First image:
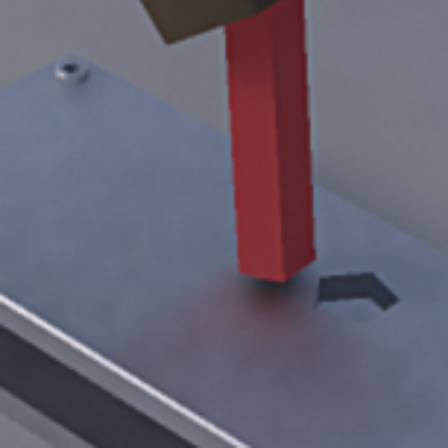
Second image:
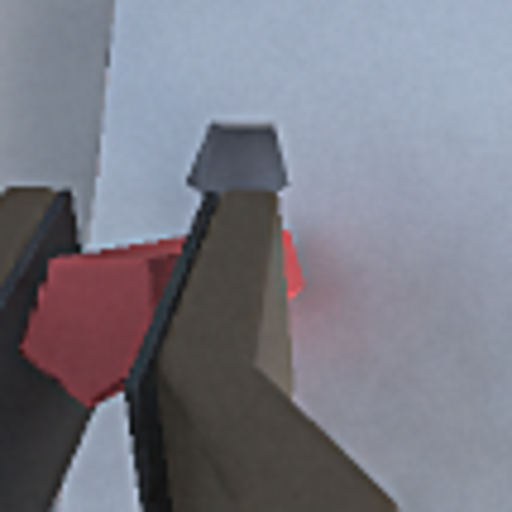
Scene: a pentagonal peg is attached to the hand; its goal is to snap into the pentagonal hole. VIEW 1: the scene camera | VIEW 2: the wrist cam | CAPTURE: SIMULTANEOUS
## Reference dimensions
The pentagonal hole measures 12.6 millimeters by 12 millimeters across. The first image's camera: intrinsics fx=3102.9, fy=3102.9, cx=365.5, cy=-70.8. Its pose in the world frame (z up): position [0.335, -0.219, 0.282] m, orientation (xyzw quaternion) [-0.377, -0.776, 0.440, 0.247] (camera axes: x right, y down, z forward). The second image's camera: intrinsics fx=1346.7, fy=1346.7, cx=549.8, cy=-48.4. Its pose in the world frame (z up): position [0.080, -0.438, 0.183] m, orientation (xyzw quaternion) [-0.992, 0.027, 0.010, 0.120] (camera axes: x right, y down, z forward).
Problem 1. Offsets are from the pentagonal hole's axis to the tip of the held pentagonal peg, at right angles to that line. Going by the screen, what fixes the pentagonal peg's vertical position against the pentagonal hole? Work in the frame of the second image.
Bring it higher

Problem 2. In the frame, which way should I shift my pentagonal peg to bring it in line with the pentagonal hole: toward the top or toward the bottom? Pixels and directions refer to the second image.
top

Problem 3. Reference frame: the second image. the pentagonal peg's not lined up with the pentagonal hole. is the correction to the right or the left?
to the left

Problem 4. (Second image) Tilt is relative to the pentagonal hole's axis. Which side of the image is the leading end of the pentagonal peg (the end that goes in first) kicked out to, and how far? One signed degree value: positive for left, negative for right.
2°

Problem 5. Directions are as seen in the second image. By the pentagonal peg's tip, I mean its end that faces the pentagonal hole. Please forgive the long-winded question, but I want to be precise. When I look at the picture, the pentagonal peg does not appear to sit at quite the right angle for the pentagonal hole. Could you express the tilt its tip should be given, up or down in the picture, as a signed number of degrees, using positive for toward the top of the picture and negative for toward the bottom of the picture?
-4°
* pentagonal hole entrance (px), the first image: [354, 296]
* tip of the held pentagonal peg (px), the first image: [274, 261]
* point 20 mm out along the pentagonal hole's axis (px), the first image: [361, 179]
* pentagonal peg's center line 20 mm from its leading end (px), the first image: [268, 143]
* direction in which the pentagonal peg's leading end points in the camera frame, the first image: [0.03, 0.88, 0.47]
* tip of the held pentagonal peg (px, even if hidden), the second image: [258, 270]
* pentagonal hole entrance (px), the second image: [238, 166]
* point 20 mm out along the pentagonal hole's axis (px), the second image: [191, 150]
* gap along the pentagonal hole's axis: 1.7 mm
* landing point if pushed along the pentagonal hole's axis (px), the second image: [261, 270]
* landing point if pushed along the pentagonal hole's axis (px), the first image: [274, 271]

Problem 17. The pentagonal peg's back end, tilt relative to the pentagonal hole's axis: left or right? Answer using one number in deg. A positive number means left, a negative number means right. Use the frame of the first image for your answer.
5

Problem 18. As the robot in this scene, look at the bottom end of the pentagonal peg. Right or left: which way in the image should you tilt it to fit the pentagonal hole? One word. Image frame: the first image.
left

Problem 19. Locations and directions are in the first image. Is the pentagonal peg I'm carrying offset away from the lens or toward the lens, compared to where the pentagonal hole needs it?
It's offset away from the lens.
